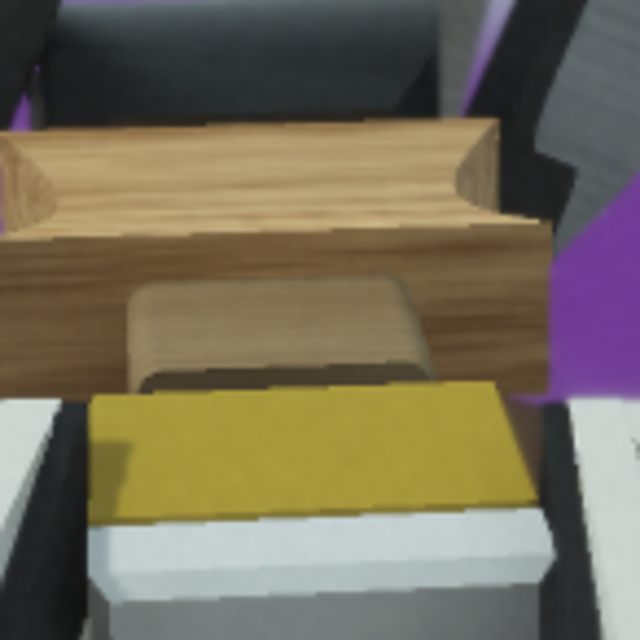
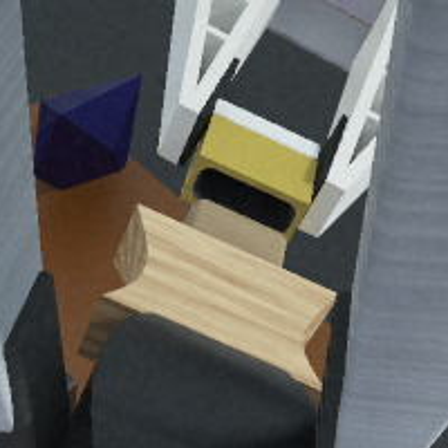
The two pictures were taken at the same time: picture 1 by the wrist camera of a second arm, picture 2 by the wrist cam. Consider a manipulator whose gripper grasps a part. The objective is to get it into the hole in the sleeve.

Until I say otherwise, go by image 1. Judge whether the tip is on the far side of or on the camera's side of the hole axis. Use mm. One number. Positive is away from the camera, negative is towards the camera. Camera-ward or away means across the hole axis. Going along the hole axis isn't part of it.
0.0

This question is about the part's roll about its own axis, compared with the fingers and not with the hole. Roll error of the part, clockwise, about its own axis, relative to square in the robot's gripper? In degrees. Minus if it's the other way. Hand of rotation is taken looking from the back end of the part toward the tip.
23

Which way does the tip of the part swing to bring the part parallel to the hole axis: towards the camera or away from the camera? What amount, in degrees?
0°
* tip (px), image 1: (284,408)
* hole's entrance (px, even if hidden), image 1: (294,468)
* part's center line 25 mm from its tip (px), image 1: (262,273)
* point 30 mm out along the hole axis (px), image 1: (265,292)
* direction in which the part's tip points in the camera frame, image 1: [0.10, 0.29, -0.95]
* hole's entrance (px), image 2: (243,201)
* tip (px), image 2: (237,228)
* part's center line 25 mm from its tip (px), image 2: (216,310)
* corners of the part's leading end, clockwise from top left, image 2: (199,195), (287,236), (273,259), (187,220)
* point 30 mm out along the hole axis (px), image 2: (220,295)
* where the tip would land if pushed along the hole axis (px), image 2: (243,202)
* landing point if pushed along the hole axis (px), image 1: (294,468)

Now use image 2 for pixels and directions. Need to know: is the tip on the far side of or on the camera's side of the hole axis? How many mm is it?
0.0 mm
